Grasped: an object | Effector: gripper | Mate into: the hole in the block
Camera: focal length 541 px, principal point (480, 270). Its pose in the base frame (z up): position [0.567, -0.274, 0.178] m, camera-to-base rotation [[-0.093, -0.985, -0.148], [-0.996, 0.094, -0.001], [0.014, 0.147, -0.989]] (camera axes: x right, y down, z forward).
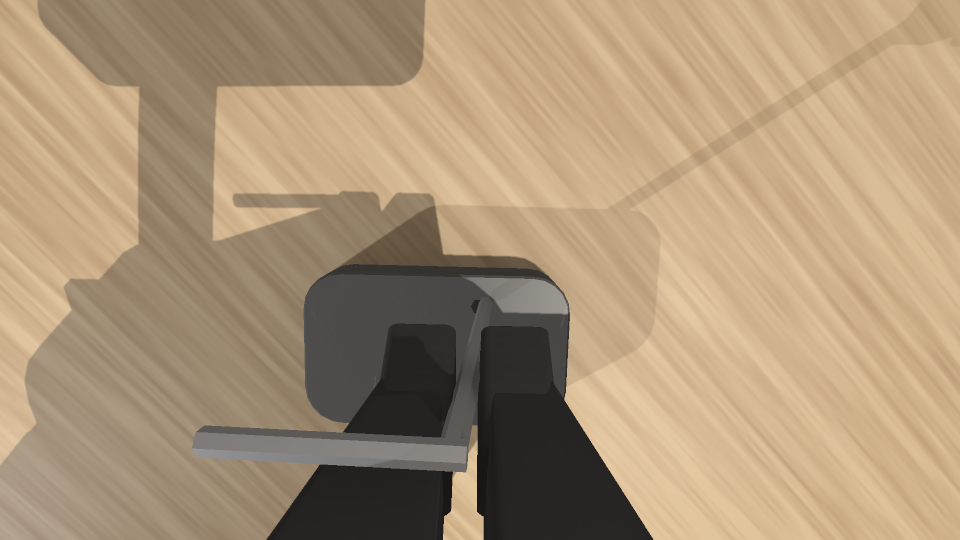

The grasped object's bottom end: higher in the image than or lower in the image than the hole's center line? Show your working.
Leading end at (485, 302), hole at (478, 306)
Gap along the axis ≈ 1.2 mm
Pushed straight in, it lands at (485, 301)
Its miss has a component of 5.1 px up in the image
Scale that way ≈ 4.01 px/mm
Offset = 5.1 / 4.01 = 1.3 mm
Answer: Higher
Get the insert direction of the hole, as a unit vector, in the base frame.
[0.00, 0.00, -1.00]
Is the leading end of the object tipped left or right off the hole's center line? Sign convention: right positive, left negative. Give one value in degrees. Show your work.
Leading end at (485, 302)
50 mm back along its center line: (470, 371)
If it were straight, that would be at (494, 371)
The difference has a component of 23.8 px left
At about 6.65 px/mm, that's 23.8 / 6.65 = 3.6 mm
Its tail end leans asin(3.6 / 50) = 4° that way, so its leading end points right
Answer: 4
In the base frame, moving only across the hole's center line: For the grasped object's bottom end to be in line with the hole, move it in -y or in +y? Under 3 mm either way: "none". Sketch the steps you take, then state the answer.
Move right ≈ -1.8 mm, along [-0.09, -1.00, 0.00]
Move down in the image ≈ 1.3 mm, along [-1.00, 0.09, 0.00]
y: -1.8 × -1.0 + 1.3 × 0.09 = 1.9 mm
Answer: none
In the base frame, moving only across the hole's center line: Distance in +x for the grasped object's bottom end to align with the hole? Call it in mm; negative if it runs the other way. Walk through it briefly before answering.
Move right ≈ -1.8 mm, along [-0.09, -1.00, 0.00]
Move down in the image ≈ 1.3 mm, along [-1.00, 0.09, 0.00]
x: -1.8 × -0.09 + 1.3 × -1.0 = -1.1 mm
Answer: -1.1
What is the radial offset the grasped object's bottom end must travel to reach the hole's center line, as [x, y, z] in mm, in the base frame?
[-1.1, 1.9, 0.0]
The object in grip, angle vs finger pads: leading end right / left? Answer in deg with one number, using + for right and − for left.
4
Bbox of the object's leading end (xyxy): [479, 296, 492, 308]
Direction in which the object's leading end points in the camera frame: [0.06, -0.15, 0.99]
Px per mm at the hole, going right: 4.1
